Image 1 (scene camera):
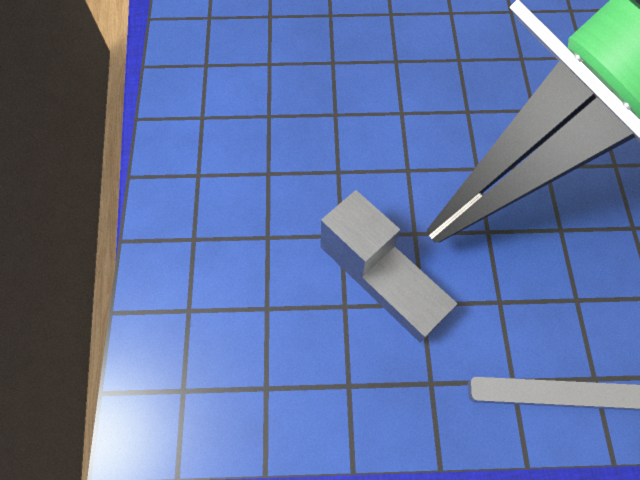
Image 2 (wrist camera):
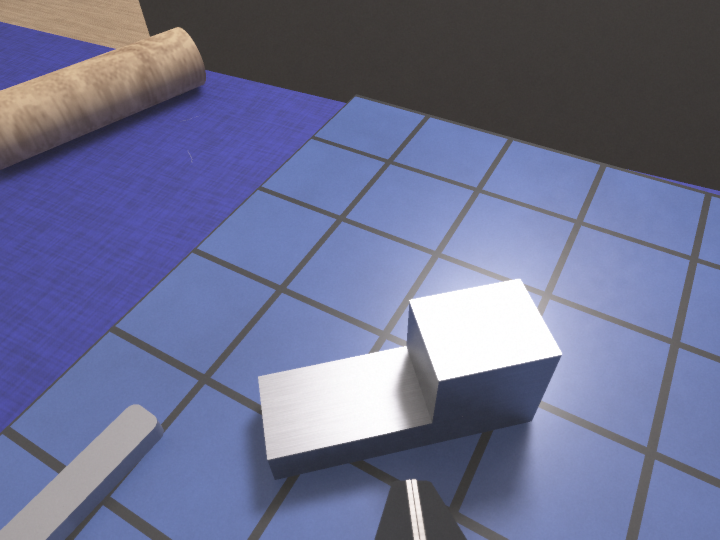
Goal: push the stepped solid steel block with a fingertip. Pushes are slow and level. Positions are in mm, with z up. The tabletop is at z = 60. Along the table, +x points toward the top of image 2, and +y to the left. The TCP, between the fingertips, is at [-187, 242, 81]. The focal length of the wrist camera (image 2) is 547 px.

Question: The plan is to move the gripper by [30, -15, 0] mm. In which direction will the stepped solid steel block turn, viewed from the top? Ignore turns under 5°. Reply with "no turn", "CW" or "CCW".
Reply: CCW
